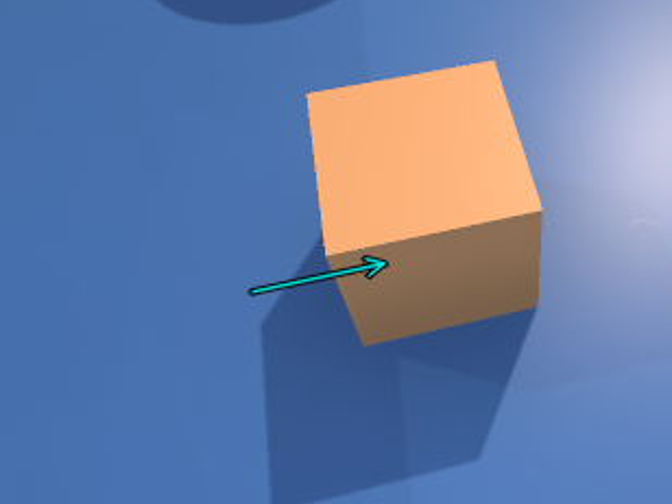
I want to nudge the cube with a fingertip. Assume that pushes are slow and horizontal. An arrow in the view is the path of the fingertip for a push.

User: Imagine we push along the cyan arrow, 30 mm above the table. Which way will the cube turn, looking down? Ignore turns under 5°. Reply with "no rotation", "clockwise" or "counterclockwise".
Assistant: counterclockwise
